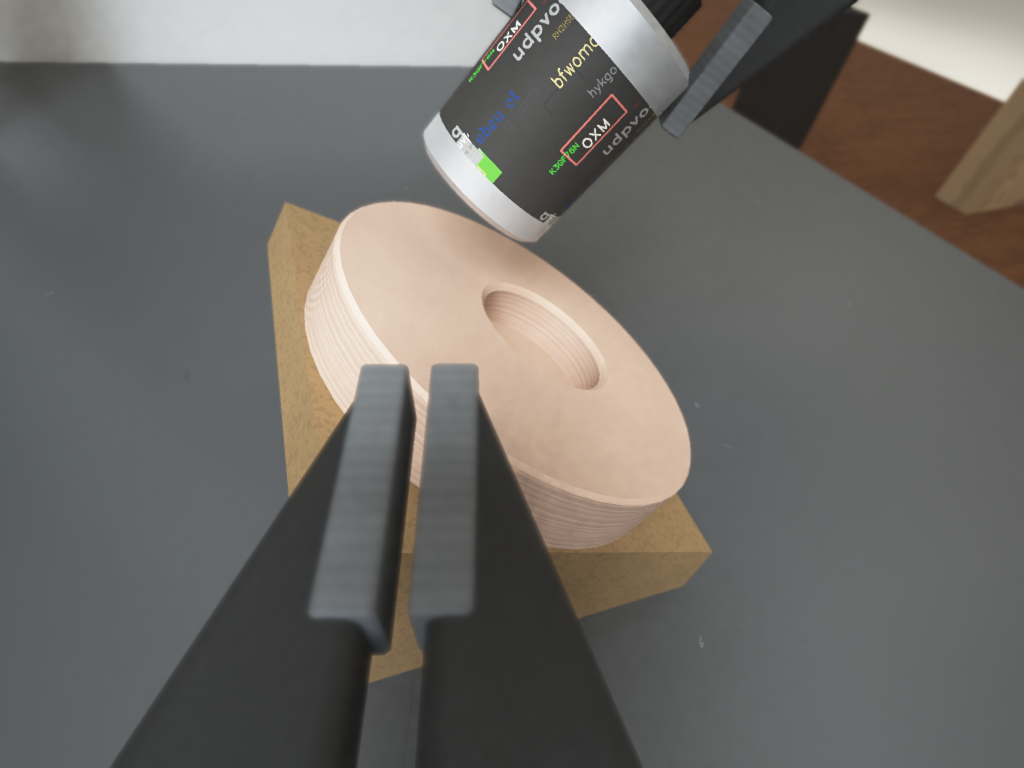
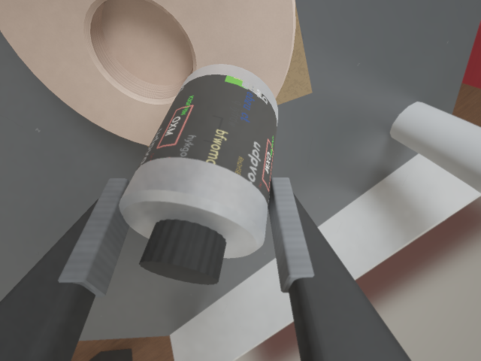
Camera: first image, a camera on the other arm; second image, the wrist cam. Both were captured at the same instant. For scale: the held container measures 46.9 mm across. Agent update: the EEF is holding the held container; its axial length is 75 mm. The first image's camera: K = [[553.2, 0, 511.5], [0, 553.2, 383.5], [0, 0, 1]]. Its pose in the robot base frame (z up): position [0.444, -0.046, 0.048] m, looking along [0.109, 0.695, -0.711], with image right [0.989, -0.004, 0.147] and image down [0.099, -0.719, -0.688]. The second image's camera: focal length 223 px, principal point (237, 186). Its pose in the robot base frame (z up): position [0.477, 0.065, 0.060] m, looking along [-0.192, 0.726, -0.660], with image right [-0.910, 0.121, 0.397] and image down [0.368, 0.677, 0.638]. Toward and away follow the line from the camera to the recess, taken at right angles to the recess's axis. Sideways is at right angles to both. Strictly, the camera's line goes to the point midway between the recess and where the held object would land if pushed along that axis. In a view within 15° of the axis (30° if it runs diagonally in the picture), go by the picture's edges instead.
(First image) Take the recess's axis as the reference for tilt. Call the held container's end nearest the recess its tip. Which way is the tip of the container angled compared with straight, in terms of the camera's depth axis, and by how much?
Toward the camera, 3°
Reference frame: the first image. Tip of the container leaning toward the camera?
Yes
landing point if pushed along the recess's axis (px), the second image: (230, 82)
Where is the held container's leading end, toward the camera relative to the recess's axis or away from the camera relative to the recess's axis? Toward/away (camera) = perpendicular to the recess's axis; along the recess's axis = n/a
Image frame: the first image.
away
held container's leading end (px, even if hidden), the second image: (228, 111)
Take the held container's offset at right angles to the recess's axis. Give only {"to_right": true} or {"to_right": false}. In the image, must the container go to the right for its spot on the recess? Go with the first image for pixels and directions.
{"to_right": true}
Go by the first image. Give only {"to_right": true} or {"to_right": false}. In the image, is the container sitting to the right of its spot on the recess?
{"to_right": false}
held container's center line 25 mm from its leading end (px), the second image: (217, 149)
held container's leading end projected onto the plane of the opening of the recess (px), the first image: (441, 253)
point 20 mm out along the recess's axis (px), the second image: (132, 81)
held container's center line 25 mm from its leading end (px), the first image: (535, 126)
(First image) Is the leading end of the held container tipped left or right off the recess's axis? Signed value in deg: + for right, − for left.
-9
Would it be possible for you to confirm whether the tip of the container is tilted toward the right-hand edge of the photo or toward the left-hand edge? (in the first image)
It is tilted toward the left-hand edge.
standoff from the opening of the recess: 24.8 mm
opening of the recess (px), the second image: (143, 58)
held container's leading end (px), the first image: (480, 190)
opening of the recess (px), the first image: (547, 333)
